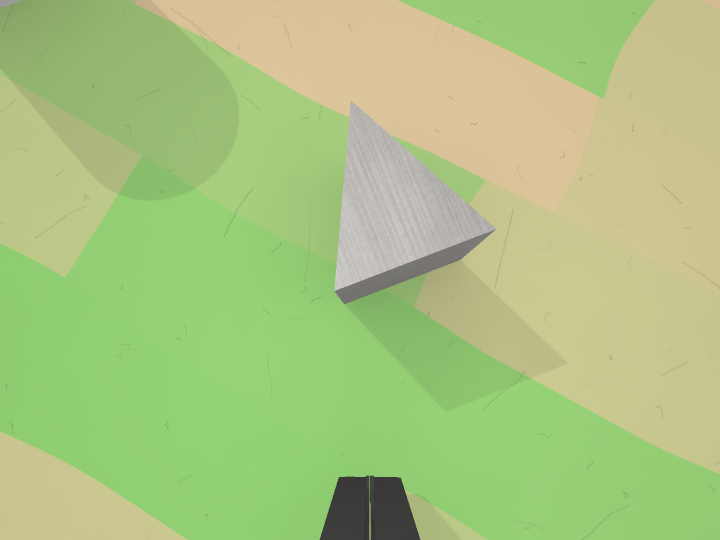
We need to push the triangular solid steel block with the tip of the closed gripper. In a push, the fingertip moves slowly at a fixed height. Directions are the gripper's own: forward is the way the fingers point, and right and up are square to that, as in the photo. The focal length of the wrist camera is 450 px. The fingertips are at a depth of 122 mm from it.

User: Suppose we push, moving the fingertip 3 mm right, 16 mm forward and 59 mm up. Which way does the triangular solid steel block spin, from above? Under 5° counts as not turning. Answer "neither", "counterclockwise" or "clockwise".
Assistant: clockwise

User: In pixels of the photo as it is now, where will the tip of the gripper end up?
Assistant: (377, 259)

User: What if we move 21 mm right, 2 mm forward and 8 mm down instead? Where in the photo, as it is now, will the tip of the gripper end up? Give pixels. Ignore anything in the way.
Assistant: (444, 506)
